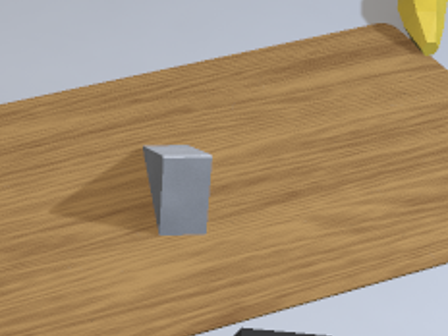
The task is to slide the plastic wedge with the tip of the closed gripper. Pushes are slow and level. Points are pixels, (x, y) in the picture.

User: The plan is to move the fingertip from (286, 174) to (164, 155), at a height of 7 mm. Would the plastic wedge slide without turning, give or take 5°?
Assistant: No
